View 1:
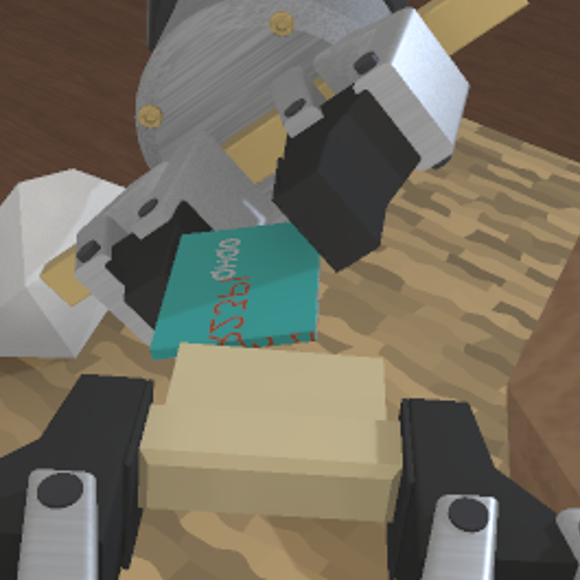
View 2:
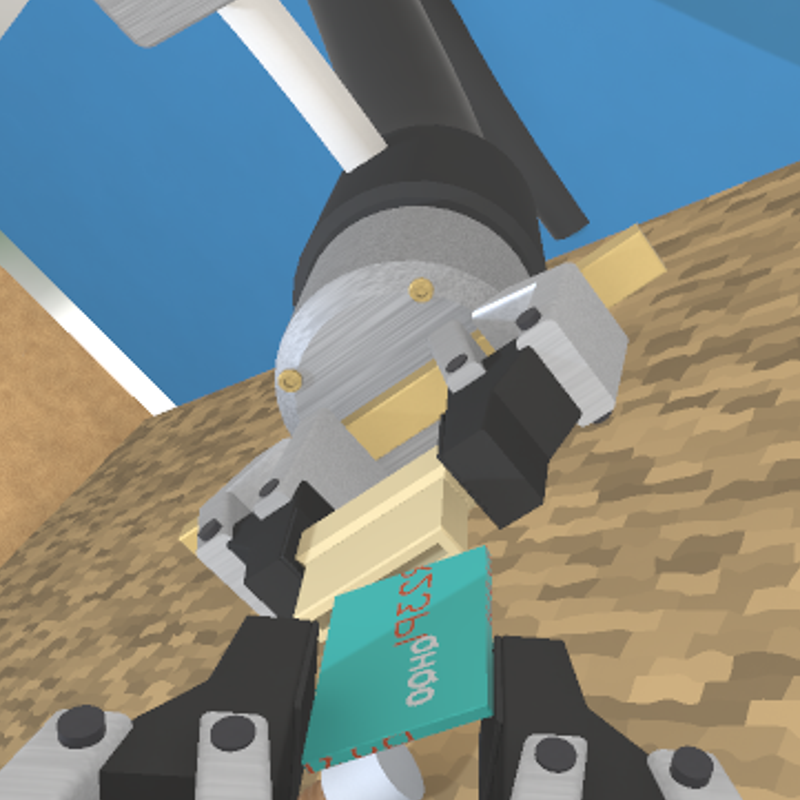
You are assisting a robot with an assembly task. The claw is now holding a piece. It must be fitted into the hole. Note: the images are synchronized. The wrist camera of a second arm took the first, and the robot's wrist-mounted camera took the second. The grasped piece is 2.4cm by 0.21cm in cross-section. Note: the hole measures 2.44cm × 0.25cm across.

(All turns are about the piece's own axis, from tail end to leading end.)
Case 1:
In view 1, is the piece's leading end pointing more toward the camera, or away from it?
Toward

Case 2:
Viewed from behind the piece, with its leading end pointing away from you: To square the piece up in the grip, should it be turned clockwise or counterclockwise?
Clockwise
